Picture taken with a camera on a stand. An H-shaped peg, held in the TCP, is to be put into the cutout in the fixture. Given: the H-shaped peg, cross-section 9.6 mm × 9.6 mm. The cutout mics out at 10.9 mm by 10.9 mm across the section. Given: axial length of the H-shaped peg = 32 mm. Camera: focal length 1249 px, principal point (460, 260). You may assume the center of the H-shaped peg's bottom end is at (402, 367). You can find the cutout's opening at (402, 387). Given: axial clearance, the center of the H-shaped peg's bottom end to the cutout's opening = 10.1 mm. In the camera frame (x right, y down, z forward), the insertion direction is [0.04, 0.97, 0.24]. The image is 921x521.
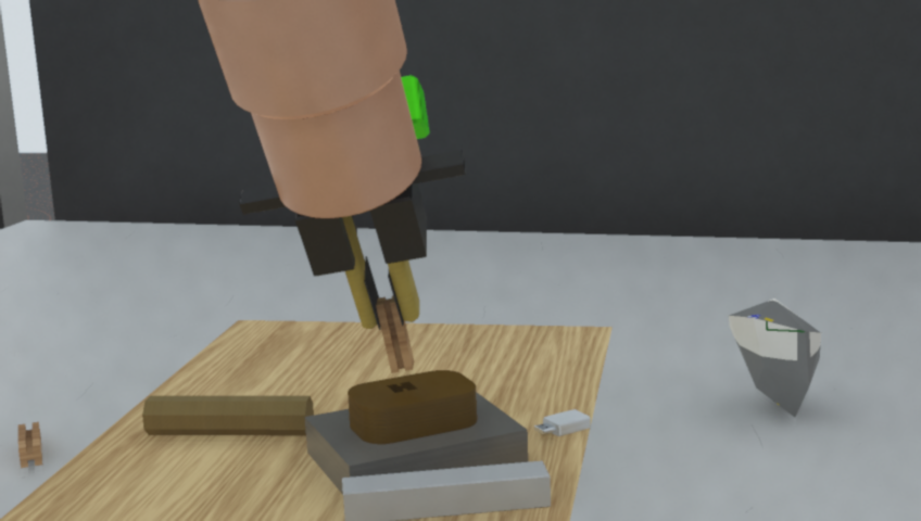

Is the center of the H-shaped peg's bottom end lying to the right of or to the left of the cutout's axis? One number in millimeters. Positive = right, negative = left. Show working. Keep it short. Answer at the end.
Lower end at (402, 367), cutout at (402, 387)
Gap along the axis ≈ 10.1 mm
Pushed straight in, it lands at (404, 388)
Its miss has a component of 1.7 px right
Scale that way ≈ 2.25 px/mm
Offset = 1.7 / 2.25 = 0.8 mm
Answer: 0.8
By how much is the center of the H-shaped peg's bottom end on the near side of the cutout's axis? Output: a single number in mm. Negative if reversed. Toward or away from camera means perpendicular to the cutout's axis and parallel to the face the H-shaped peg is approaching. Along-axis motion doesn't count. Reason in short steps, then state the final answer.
Lower end at (402, 367), cutout at (402, 387)
Gap along the axis ≈ 10.1 mm
Pushed straight in, it lands at (404, 388)
Its miss has a component of 1.8 px to the near side
Scale that way ≈ 0.77 px/mm
Offset = 1.8 / 0.77 = 2.3 mm
Answer: 2.3
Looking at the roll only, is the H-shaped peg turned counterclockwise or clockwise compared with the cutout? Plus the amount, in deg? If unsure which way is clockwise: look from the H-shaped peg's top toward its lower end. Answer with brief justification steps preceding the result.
Across its lower end, its midline runs from (392, 369) to (413, 365)
Matched to the cutout, that would run from (393, 370) to (412, 363)
So it's rolled about 26° clockwise
Answer: Clockwise, 26°
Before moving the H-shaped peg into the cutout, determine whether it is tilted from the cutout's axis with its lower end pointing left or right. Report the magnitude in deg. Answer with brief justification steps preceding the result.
Lower end at (402, 367)
30 mm back along its center line: (388, 304)
If it were straight, that would be at (399, 302)
The difference has a component of 10.8 px left
At about 2.3 px/mm, that's 10.8 / 2.3 = 4.7 mm
Its top leans asin(4.7 / 30) = 9° that way, so its lower end points right
Answer: Right, 9°
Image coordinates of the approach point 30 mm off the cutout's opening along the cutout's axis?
(398, 322)
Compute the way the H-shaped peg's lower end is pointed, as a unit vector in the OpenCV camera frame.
[0.19, 0.93, 0.30]
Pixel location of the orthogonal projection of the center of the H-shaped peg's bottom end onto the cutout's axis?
(401, 365)
